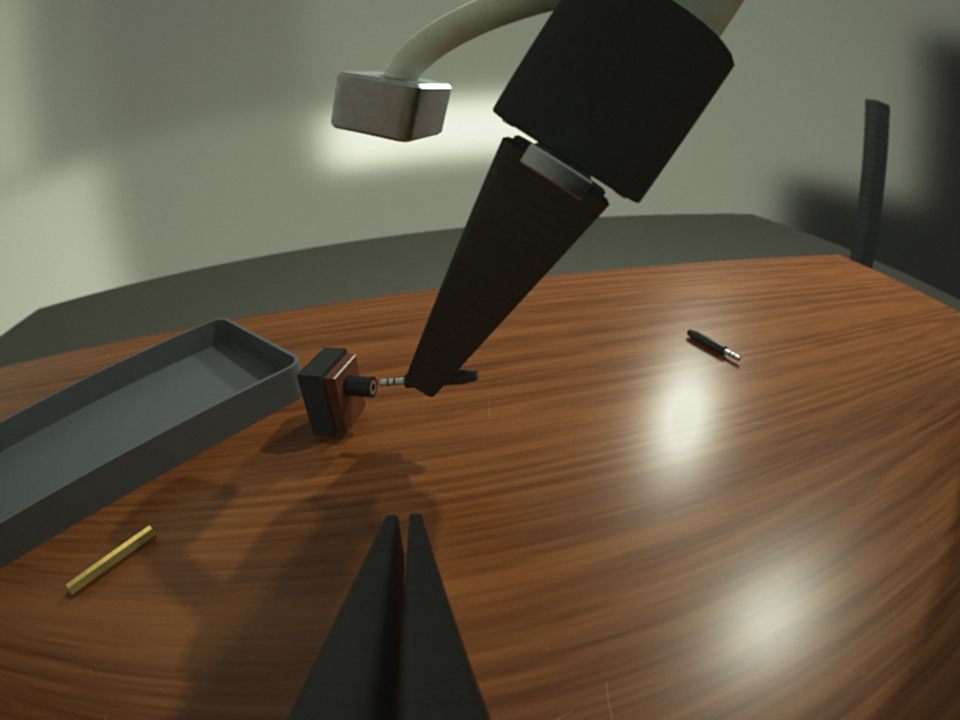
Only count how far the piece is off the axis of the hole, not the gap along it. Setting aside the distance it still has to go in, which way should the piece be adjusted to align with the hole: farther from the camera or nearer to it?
Farther

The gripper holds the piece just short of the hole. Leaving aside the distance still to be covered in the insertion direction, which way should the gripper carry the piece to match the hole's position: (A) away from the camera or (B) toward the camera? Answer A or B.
A

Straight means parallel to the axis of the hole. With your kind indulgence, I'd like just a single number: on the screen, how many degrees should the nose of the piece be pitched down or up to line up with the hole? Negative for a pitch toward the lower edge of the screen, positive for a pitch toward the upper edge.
+6.9°

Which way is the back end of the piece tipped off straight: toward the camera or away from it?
The back end is tipped toward the camera.

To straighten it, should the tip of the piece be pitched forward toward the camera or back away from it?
The tip should be pitched forward toward the camera.

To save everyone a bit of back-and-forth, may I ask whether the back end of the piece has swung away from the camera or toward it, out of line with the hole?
Toward

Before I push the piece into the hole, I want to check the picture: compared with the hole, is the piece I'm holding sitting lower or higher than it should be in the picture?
higher

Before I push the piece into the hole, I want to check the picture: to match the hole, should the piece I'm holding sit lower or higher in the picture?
lower

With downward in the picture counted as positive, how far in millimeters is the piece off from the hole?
-2 mm
